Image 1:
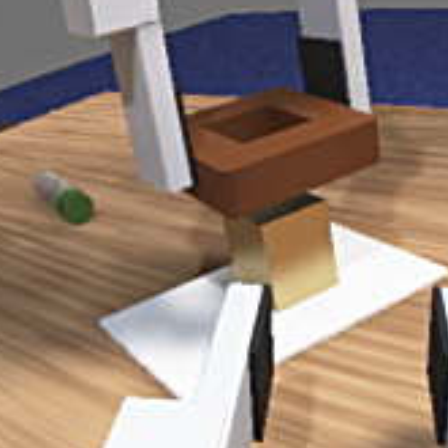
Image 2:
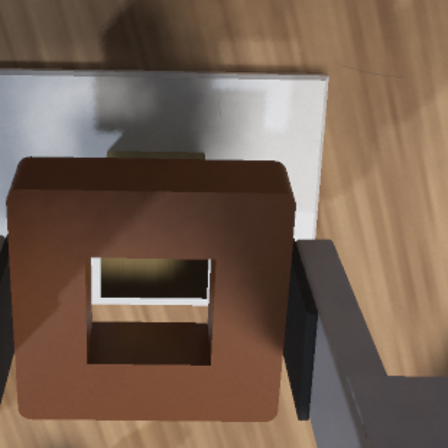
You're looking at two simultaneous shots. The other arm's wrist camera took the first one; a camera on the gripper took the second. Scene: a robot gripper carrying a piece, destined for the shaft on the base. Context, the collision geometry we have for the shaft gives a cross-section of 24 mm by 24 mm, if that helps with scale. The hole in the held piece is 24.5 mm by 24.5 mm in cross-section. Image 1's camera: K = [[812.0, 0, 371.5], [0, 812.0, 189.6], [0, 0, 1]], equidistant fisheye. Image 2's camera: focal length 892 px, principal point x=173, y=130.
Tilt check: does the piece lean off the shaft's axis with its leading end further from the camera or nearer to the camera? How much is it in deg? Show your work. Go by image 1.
If it were straight, the piece would be seen about 72° from end-on
It's seen about 68° from end-on
Its tail end leans 72 - 68 = 4° nearer to the camera, so its leading end points further from the camera
Answer: further, 4°

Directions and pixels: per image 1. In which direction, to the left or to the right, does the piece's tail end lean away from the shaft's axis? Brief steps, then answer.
Leading end at x=262, y=166
10 mm back along its center line: x=258, y=136
If it were straight, that would be at x=256, y=135
The difference has a component of 1.0 px to the right
At about 3.32 px/mm, that's 1.0 / 3.32 = 0.3 mm
Its tail end leans asin(0.3 / 10) = 2° that way, so its leading end points to the left
Answer: right

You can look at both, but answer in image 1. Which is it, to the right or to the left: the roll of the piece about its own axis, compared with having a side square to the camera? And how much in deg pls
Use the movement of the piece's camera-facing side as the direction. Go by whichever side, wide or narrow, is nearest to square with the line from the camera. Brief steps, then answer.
Across its leading end, its midline runs from x=186, y=194 to x=331, y=141
Square to the camera, that would run from x=177, y=179 to x=347, y=154
So it's rolled about 30° to the right
Answer: right, 30°

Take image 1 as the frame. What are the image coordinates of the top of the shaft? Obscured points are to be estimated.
x=273, y=203

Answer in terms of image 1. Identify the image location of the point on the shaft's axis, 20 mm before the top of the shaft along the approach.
x=262, y=142

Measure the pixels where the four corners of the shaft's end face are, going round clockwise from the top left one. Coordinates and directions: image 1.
x=221, y=207, x=283, y=183, x=326, y=199, x=261, y=226

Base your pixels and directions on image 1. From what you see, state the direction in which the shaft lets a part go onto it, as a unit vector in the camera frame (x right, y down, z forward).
[0.12, 0.93, 0.36]

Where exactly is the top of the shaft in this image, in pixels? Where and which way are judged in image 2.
x=154, y=250

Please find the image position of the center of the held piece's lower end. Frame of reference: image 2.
x=150, y=272

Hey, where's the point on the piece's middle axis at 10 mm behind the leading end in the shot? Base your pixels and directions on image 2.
x=150, y=300

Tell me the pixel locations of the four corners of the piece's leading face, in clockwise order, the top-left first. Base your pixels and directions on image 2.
x=16, y=155, x=287, y=160, x=269, y=377, x=28, y=374

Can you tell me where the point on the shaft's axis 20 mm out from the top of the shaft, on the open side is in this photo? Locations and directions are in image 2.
x=154, y=296

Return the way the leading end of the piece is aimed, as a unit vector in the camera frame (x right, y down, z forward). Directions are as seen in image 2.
[-0.01, -0.40, 0.92]

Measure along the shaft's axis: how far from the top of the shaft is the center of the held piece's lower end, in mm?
12.2 mm

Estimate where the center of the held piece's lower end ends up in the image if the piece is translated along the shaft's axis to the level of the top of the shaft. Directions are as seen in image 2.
x=151, y=245

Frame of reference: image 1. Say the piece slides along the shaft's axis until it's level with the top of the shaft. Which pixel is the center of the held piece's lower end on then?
x=269, y=203

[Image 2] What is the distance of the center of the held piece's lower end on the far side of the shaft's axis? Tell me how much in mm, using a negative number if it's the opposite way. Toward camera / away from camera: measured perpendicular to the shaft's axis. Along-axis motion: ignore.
-1.1

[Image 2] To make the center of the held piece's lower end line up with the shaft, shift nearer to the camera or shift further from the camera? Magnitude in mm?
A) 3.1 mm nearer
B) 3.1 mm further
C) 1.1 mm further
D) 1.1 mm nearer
C
